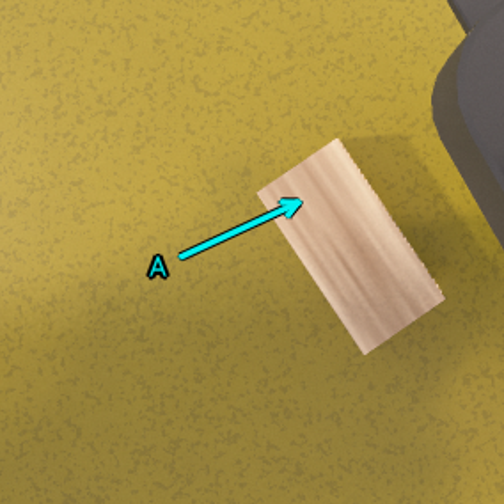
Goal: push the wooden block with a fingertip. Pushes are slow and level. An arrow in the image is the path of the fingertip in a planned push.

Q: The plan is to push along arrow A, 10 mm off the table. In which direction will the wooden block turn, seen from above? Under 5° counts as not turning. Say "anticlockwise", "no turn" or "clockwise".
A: clockwise
